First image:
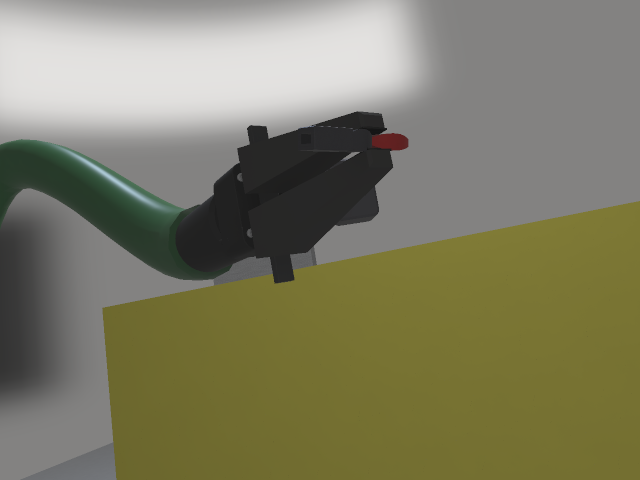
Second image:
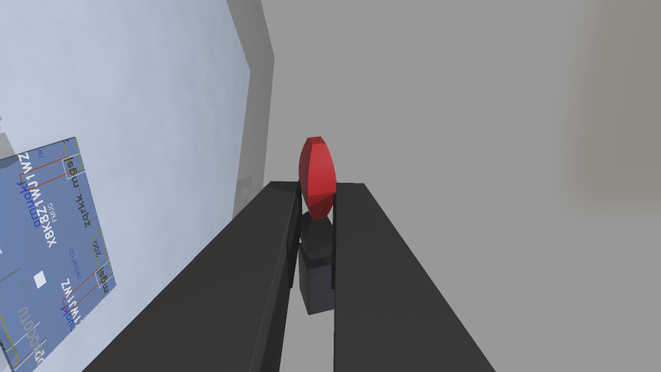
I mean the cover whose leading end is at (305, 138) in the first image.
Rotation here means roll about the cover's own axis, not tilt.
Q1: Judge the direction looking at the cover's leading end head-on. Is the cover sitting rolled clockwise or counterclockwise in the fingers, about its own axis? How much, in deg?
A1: 19° clockwise

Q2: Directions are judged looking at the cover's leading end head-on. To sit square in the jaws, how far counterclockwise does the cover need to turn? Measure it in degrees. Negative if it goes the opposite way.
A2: 19

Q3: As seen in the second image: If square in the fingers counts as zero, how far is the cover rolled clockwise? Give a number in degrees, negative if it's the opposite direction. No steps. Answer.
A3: -19

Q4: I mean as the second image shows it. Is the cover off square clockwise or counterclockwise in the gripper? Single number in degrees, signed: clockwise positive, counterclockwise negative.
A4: -19

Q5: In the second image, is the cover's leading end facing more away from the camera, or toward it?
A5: away
